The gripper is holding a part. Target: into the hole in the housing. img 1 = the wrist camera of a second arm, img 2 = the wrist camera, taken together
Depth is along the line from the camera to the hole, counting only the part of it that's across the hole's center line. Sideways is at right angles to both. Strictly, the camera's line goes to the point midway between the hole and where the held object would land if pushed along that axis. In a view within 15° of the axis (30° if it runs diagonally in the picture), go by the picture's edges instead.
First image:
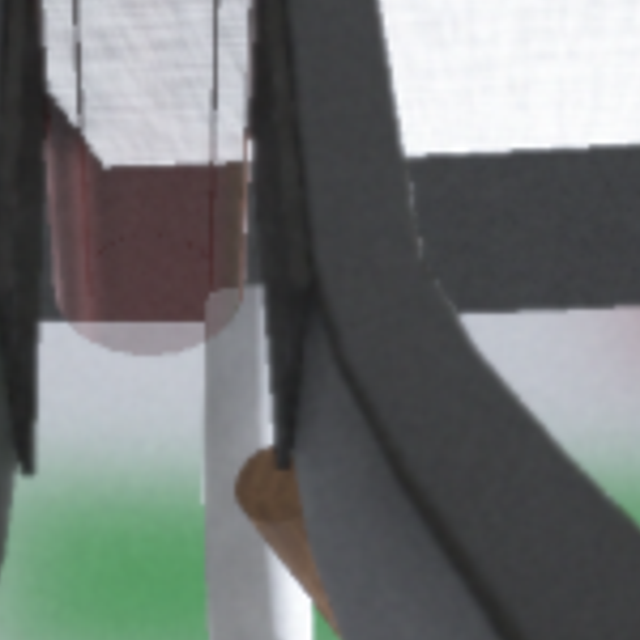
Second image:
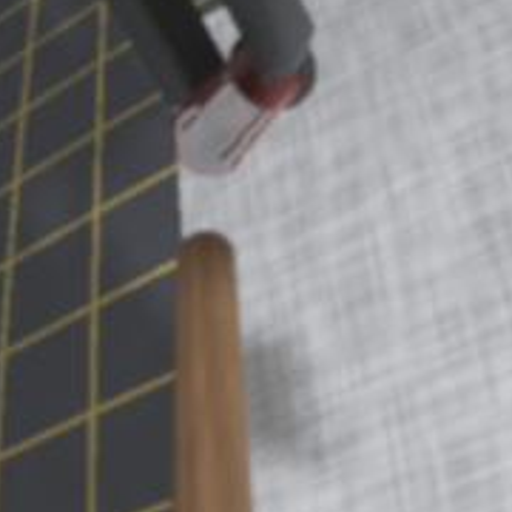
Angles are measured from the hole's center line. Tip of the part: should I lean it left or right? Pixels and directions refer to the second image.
Right.
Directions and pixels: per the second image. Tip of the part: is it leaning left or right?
Left.
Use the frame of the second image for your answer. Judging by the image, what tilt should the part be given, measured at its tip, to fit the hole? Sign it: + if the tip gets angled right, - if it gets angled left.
16°
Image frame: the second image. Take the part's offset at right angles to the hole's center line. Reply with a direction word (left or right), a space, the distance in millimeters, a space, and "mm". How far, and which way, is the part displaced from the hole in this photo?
right 8 mm
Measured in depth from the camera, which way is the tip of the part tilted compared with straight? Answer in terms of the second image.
Away from the camera
